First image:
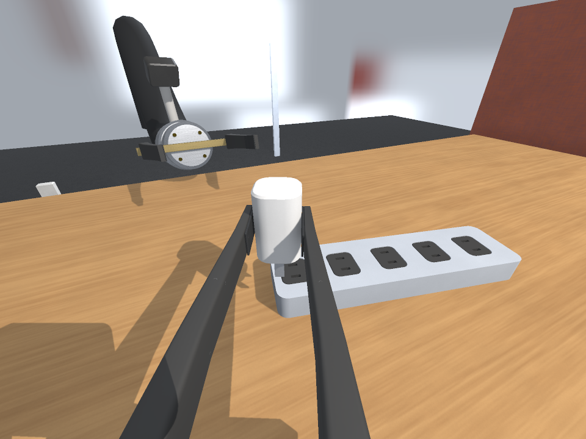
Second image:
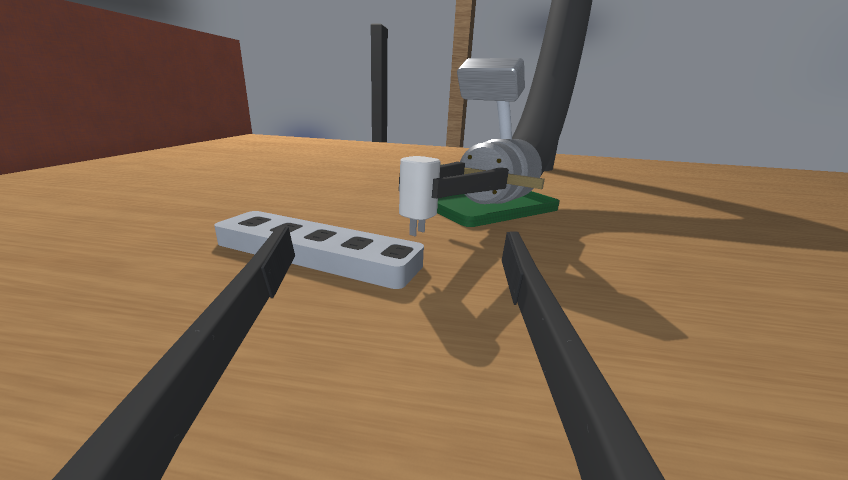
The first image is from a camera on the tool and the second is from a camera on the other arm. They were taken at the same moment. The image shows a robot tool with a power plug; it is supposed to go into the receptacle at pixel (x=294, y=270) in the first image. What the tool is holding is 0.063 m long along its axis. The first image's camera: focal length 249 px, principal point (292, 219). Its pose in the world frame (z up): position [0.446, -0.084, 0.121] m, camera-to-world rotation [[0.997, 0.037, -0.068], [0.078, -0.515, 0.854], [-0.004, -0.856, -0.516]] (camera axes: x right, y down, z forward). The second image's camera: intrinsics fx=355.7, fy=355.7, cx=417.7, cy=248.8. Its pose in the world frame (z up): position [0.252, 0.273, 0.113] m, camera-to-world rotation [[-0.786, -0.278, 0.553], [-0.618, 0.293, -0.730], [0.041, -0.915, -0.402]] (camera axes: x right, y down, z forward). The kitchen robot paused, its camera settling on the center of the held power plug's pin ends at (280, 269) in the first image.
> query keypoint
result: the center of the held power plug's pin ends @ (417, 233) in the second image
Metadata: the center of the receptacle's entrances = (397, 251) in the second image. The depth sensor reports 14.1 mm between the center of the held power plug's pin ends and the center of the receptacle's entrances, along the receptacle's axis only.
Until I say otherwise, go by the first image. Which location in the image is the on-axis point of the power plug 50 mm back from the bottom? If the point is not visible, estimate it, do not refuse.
(277, 207)

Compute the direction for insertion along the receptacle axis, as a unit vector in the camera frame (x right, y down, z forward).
[0.00, 0.86, 0.52]

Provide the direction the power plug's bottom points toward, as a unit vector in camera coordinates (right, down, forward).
[0.00, 0.85, 0.53]

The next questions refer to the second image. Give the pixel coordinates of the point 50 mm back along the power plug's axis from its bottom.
(419, 175)

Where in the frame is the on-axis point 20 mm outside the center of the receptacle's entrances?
(397, 229)

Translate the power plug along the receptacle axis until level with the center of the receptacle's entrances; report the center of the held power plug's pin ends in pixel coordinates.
(416, 248)

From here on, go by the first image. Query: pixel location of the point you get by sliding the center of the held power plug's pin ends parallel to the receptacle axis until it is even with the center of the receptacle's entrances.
(280, 284)

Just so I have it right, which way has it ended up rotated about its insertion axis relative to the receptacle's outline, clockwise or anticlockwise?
Clockwise

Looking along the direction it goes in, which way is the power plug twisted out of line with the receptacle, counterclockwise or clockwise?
It's twisted 13° clockwise out of line.

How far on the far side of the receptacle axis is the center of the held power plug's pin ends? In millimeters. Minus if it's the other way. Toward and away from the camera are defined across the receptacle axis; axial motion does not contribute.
-14

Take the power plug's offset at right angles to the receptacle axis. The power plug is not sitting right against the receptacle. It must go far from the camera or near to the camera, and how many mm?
Far from the camera, by 14 mm.

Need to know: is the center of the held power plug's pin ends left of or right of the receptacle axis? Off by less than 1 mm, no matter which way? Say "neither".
Left

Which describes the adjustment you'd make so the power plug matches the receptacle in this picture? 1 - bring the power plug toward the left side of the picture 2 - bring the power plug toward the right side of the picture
2
